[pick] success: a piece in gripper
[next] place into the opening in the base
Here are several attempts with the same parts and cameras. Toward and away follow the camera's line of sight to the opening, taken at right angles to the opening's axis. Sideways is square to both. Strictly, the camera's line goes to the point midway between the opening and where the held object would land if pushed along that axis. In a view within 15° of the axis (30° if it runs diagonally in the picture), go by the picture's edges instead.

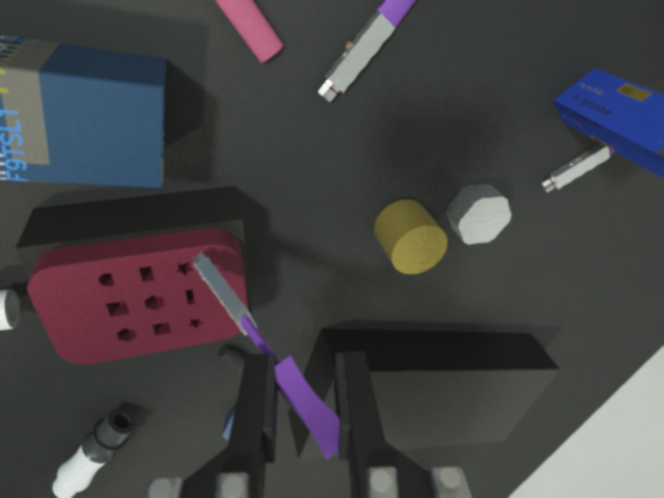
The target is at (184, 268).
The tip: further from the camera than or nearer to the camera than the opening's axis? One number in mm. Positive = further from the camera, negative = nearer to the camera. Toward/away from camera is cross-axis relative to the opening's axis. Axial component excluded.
-9
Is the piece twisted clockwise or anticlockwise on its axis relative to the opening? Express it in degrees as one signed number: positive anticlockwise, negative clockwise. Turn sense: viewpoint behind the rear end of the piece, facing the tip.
15
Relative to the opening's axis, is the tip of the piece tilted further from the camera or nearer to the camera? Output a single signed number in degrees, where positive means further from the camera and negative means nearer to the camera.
-1
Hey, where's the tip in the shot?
(198, 258)
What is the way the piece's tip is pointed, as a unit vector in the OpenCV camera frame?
[-0.58, -0.53, 0.62]

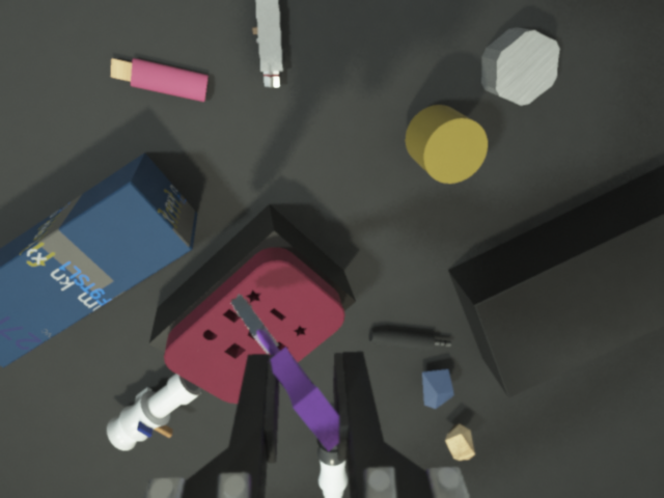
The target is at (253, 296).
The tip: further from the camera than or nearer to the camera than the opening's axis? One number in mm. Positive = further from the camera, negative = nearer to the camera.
-7
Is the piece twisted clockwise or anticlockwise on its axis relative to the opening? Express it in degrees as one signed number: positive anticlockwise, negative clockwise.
-15
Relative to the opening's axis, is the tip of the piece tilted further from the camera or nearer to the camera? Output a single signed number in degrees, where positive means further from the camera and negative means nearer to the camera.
14
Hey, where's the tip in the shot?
(238, 301)
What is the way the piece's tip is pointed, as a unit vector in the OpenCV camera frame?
[-0.42, -0.23, 0.88]

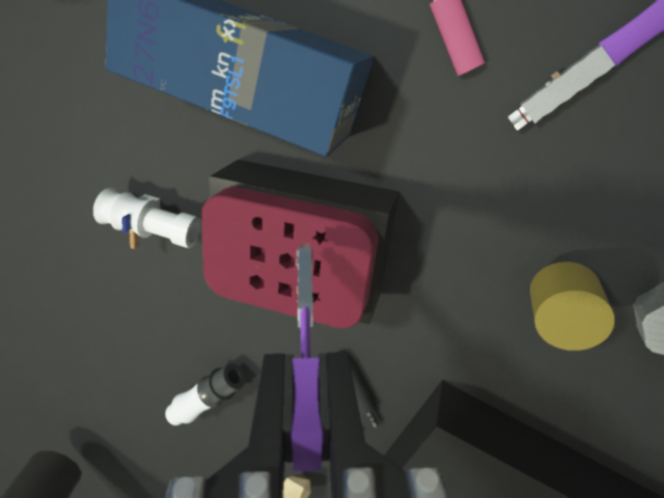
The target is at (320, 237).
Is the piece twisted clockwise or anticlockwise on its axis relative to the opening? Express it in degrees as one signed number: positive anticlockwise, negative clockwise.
3
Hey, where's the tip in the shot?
(304, 248)
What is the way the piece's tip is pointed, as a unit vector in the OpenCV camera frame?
[-0.05, -0.59, 0.80]

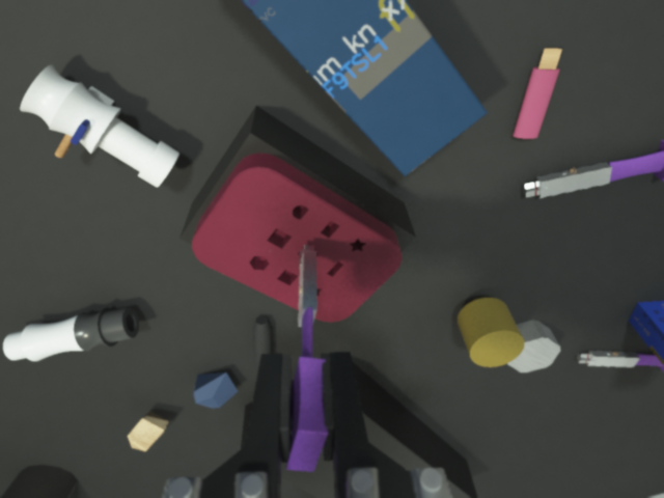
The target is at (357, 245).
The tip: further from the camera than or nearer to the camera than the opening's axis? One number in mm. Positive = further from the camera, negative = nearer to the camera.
-2
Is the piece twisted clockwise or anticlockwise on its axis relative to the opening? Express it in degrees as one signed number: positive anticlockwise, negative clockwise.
25
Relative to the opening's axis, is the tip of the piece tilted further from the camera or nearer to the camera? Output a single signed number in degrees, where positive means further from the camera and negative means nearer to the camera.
1
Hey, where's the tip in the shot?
(308, 249)
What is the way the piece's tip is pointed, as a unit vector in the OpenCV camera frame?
[-0.03, -0.58, 0.81]
